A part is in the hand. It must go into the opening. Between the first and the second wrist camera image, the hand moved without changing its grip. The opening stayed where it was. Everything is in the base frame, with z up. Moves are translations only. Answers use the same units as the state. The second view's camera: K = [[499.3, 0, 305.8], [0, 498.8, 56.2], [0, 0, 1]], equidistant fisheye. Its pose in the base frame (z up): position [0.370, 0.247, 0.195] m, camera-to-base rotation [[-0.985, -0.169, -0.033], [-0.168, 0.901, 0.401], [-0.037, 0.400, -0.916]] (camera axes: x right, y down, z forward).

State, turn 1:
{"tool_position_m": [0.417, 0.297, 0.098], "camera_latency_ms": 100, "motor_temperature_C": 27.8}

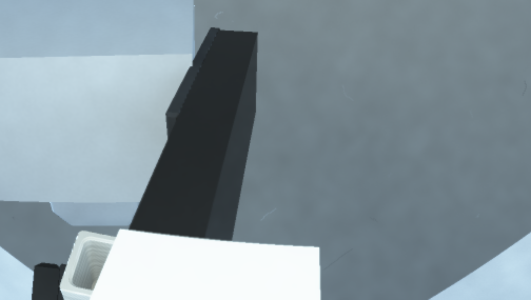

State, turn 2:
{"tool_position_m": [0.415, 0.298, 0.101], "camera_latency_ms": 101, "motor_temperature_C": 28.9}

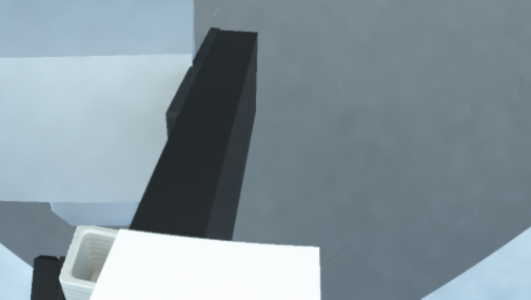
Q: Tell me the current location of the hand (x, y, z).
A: [0.415, 0.298, 0.101]
